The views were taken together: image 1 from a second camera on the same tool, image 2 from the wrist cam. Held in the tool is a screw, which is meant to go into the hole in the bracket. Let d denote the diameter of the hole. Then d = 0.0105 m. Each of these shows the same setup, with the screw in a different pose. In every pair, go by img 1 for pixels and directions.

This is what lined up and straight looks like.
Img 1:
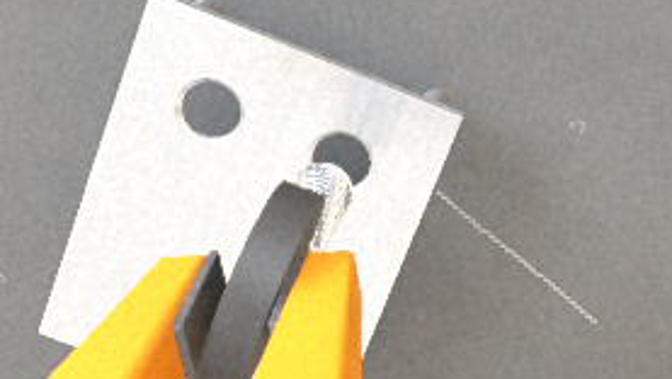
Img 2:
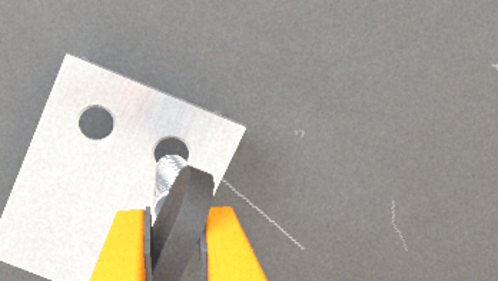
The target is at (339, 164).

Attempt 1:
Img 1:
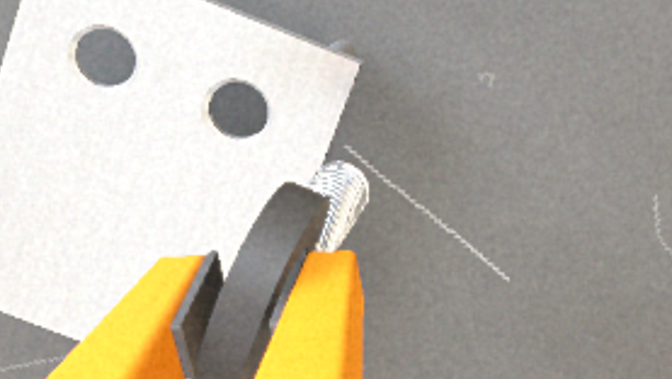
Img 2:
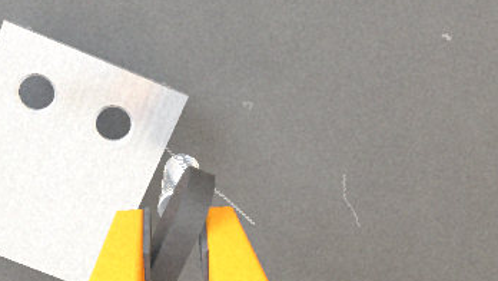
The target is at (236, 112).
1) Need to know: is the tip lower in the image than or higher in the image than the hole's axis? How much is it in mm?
9.4 mm lower
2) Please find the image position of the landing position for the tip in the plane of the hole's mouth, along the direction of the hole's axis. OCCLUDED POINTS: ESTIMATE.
(354, 165)
